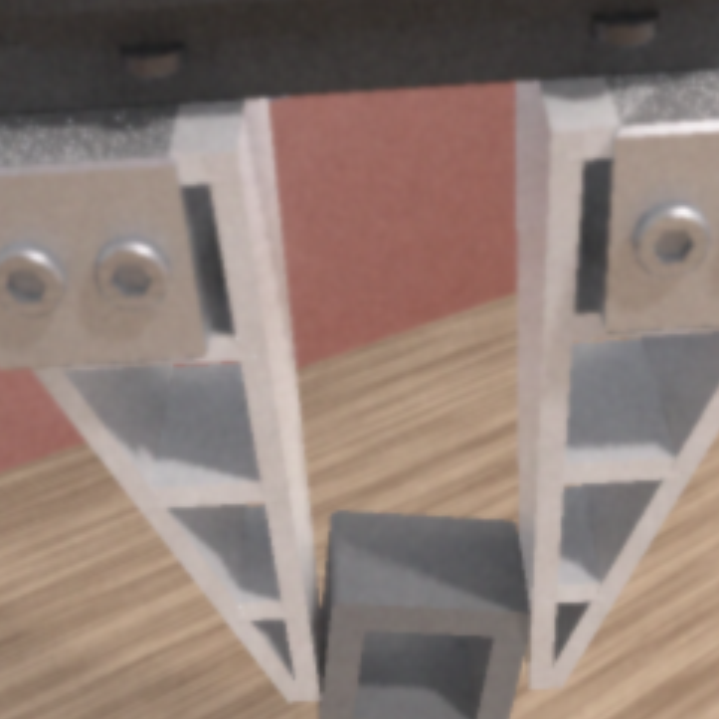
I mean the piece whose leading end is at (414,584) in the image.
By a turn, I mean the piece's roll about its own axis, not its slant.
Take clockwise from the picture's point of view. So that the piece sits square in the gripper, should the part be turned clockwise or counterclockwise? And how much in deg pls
9 degrees counterclockwise
